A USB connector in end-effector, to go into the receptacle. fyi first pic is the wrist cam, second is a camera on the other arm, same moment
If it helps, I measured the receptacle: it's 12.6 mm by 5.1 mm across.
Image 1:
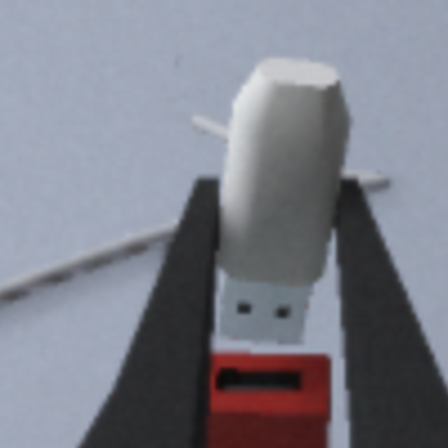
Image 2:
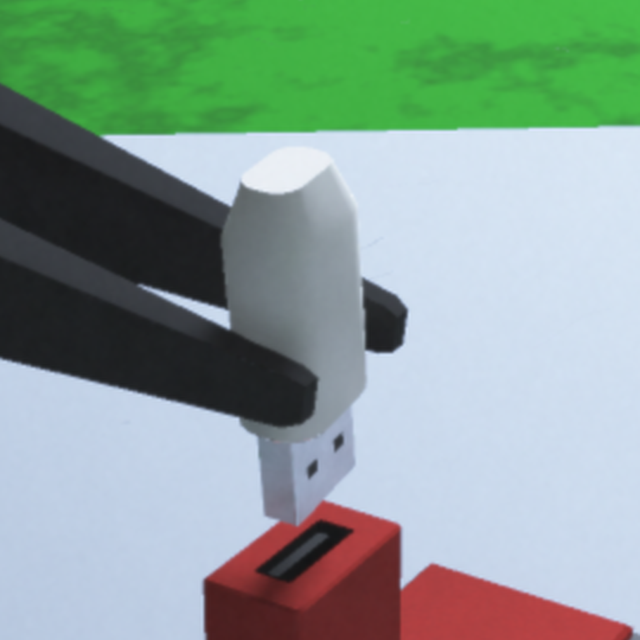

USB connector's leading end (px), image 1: x=259, y=333
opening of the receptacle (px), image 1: x=259, y=380
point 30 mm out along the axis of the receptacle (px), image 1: x=256, y=205
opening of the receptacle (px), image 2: x=305, y=550
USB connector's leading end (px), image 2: x=310, y=491
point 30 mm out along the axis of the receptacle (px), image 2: x=303, y=312
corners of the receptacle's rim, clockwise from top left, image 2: x=252, y=571, x=319, y=518, x=356, y=530, x=290, y=583
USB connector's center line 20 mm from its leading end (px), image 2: x=299, y=343
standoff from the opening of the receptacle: 8.0 mm
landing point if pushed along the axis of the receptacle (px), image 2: x=311, y=552
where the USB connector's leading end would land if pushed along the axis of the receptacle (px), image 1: x=259, y=376
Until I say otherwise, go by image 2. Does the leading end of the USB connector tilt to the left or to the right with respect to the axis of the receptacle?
right
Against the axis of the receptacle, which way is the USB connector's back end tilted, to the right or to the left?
left
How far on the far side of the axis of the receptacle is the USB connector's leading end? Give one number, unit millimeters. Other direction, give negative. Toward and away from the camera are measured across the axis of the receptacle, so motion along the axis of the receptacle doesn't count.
-0.5
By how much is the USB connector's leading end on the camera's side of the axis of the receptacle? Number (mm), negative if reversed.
+0.5
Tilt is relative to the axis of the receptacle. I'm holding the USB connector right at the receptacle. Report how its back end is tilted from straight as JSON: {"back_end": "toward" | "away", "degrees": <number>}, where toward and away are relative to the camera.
{"back_end": "toward", "degrees": 7}
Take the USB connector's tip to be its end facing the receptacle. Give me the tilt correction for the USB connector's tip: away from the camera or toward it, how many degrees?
Toward the camera, 7°
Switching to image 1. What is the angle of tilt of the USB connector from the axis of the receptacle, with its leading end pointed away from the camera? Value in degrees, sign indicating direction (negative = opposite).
-1
